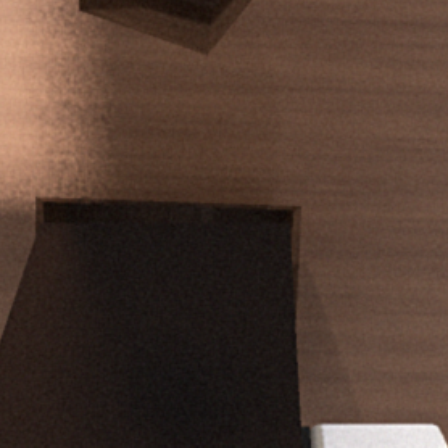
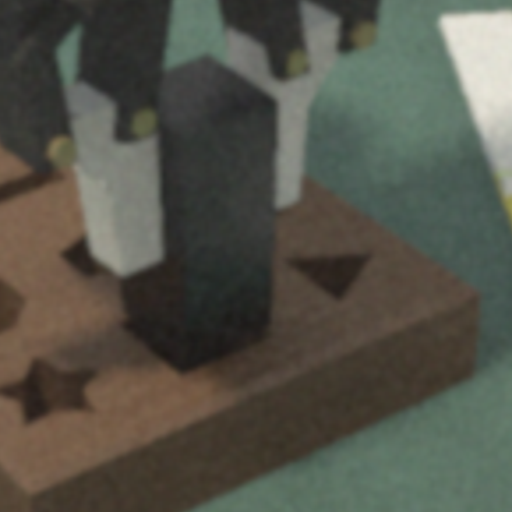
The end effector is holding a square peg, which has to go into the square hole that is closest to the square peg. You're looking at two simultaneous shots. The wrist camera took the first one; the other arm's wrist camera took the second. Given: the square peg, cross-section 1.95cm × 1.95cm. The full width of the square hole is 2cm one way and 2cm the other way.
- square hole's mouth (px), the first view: (165, 322)
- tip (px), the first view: (167, 334)
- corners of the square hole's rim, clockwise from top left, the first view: (42, 204), (293, 212), (283, 435), (43, 427)
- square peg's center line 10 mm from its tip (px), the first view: (159, 402)
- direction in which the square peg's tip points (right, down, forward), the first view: [0.00, -0.32, 0.95]
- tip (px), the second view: (196, 318)
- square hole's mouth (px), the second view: (195, 328)
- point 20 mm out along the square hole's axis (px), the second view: (192, 235)
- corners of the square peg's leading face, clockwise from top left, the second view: (121, 311), (206, 274), (272, 324), (185, 365)
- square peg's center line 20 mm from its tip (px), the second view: (196, 226)
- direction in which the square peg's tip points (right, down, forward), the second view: [0.01, 0.74, 0.67]
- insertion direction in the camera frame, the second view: [0.03, 0.77, 0.64]
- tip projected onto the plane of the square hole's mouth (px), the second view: (196, 327)
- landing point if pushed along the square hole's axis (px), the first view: (168, 322)
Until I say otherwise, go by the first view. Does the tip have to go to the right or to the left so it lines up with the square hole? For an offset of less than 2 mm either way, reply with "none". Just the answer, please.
none
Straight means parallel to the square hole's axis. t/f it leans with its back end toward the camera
false
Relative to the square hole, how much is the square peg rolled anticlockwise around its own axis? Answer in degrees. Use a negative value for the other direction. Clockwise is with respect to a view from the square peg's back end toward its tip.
2
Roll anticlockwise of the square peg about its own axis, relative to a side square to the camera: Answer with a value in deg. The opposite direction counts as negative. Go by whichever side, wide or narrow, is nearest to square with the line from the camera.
7
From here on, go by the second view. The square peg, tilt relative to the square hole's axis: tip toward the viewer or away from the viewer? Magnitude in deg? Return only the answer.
2° away
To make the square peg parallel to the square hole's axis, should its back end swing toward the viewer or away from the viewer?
away
